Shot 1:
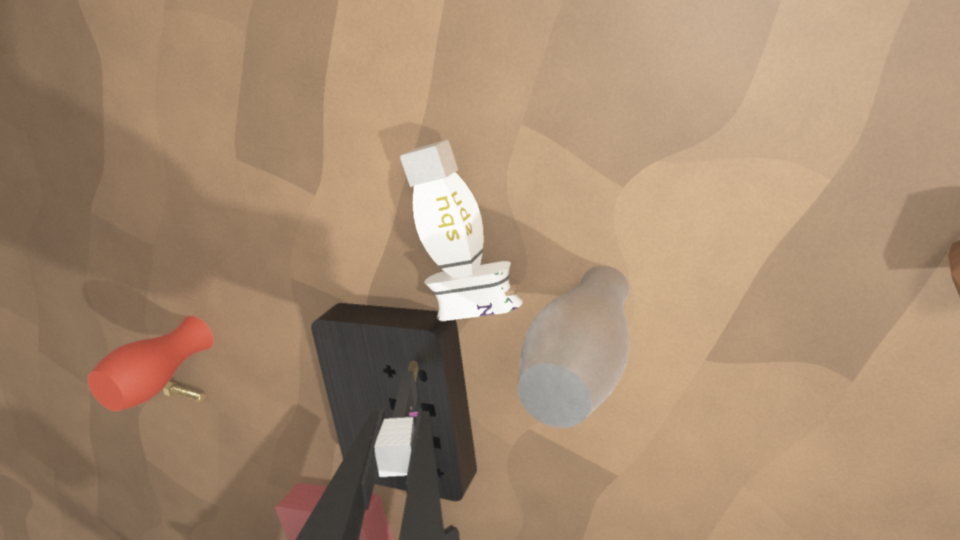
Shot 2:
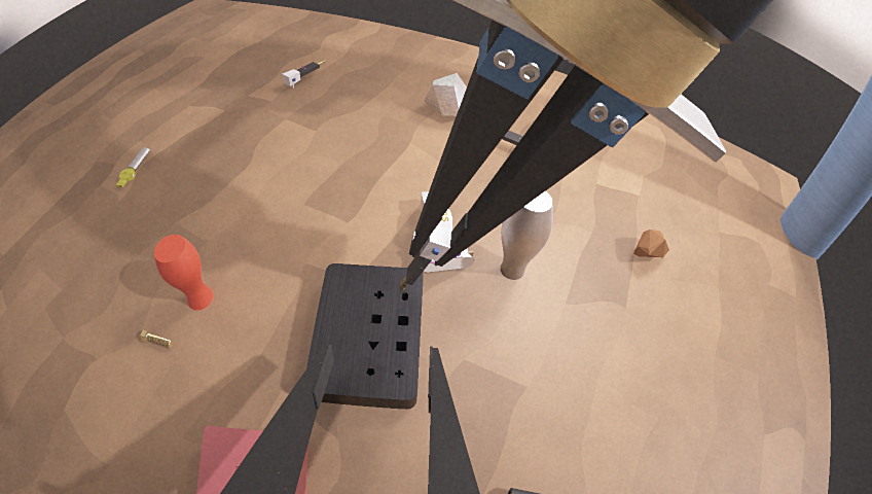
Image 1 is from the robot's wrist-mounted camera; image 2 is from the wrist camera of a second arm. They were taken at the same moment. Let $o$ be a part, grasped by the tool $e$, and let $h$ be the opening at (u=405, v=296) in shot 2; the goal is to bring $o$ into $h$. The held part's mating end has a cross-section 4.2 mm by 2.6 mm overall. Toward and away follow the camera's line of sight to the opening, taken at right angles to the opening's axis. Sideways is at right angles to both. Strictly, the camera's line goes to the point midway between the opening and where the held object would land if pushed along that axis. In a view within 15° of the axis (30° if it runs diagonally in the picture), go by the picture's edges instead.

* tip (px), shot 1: (413,365)
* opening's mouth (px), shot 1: (422,375)
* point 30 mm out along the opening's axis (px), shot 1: (377,430)
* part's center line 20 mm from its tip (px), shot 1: (406,402)
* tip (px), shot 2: (402,286)
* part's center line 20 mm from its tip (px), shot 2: (417,266)
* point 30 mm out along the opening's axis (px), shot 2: (405,260)
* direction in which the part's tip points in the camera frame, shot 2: [-0.42, 0.54, 0.73]
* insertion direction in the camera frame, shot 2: [-0.06, 0.63, 0.78]
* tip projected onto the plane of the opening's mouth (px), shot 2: (402,288)
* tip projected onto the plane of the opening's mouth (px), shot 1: (416,362)

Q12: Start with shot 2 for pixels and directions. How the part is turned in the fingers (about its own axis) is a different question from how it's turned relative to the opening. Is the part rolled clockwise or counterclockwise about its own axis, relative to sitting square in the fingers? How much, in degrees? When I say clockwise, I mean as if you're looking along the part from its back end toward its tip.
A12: 4° counterclockwise

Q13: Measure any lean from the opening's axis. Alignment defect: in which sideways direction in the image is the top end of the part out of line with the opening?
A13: Right

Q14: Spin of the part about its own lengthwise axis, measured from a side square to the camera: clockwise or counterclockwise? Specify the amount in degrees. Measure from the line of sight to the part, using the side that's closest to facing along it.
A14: Hard to tell from this view: somewhere between 17° counterclockwise and 52° counterclockwise. I'd look again from closer, or from another side.

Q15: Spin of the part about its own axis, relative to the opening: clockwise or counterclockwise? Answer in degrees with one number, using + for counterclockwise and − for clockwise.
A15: -1

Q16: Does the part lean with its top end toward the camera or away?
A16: toward

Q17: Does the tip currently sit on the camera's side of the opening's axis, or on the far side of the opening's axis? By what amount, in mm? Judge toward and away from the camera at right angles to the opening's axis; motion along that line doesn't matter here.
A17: 5.0 mm to the far side

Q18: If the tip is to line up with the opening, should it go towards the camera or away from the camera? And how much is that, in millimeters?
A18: 5.0 mm towards
